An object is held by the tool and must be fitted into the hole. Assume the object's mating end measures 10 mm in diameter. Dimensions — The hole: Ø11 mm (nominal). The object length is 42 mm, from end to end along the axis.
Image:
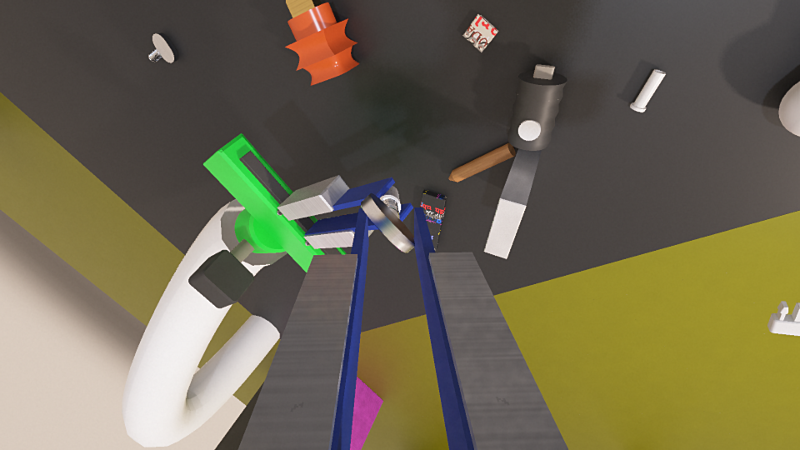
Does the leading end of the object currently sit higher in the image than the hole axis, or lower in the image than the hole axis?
higher
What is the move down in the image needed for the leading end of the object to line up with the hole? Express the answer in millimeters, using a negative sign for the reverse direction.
2
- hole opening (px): (388,207)
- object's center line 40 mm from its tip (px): (389,228)
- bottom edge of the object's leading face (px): (389,216)
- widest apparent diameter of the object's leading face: 18 px
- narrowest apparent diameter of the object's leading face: 18 px
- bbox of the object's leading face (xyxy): [380, 198, 398, 216]
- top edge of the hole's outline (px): (388,197)
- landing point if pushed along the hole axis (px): (388,202)
